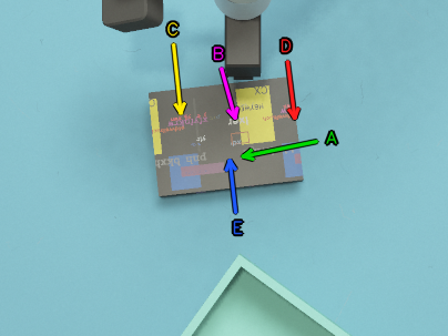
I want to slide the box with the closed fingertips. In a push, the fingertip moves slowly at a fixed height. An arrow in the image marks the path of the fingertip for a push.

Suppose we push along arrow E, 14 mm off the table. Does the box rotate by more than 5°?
No
